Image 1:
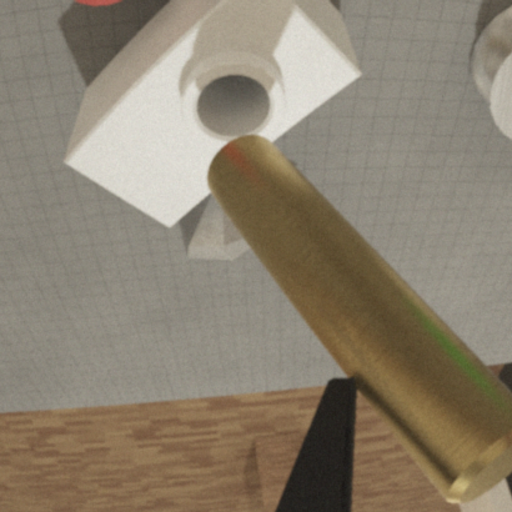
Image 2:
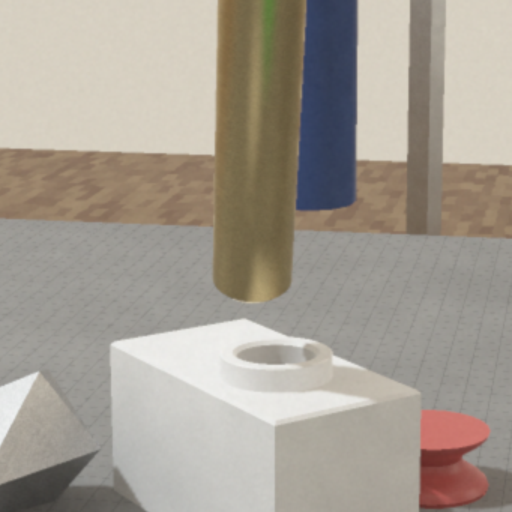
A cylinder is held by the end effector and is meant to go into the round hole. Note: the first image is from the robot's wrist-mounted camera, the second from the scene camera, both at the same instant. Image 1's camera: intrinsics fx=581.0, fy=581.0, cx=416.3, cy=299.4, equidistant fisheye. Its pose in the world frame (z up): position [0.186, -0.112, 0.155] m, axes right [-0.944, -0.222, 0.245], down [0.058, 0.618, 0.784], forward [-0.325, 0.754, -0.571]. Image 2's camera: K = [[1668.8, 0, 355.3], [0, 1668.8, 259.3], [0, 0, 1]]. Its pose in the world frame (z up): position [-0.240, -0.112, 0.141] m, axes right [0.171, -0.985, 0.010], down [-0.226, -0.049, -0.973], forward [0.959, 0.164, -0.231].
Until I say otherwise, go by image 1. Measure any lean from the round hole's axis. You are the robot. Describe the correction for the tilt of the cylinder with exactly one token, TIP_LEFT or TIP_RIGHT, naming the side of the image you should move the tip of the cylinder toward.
TIP_RIGHT

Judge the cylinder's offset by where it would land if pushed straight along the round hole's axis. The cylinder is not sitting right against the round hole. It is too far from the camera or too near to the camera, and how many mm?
Too far from the camera, by 6.2 mm.

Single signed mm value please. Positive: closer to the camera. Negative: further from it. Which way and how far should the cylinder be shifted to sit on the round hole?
6.2

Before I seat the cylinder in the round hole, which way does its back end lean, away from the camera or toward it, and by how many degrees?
Toward the camera, by 6 degrees.

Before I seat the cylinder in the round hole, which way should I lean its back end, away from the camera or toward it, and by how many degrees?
Away from the camera, by 6 degrees.

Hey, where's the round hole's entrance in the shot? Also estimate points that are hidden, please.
(233, 108)

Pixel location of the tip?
(241, 167)

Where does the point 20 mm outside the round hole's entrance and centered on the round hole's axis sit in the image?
(234, 150)

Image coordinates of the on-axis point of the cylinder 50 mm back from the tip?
(336, 281)

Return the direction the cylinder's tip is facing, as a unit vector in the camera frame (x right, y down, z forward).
[-0.60, -0.63, 0.50]

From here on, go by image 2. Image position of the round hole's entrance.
(276, 351)

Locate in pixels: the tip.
(252, 283)

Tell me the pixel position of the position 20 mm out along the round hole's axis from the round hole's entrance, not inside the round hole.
(276, 279)

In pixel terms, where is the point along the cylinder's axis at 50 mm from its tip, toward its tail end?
(257, 122)

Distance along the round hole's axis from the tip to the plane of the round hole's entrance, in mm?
19.3 mm

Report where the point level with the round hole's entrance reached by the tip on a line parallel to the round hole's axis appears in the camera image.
(252, 352)

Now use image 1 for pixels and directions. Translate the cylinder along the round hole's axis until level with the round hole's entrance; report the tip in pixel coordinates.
(239, 126)

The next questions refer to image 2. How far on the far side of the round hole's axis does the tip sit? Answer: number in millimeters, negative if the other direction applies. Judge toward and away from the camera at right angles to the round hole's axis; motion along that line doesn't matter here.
-0.5
